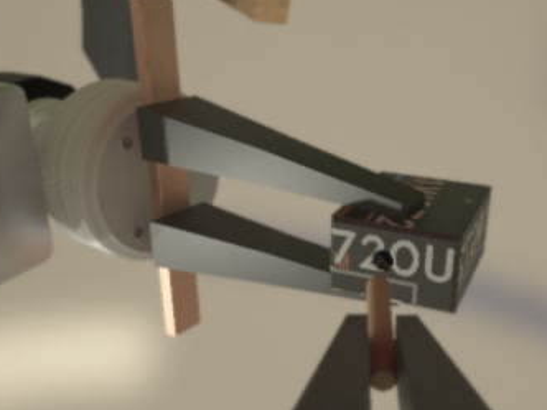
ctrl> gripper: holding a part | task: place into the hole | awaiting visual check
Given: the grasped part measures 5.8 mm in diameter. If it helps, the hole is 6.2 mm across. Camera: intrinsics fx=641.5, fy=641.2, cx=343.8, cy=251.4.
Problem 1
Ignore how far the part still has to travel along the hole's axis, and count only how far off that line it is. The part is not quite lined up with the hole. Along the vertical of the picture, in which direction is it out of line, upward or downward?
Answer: Upward
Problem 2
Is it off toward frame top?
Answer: Yes
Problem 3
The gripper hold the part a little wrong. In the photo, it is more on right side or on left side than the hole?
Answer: Right side
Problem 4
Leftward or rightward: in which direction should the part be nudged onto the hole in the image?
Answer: Leftward
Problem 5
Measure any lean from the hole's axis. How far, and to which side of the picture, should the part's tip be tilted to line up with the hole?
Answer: 20° to the right
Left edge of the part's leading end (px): [368, 284]
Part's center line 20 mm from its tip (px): [380, 325]
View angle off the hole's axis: 30°
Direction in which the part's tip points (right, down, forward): [0.02, -0.41, 0.91]
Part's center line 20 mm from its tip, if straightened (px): [349, 322]
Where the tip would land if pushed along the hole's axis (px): [398, 257]
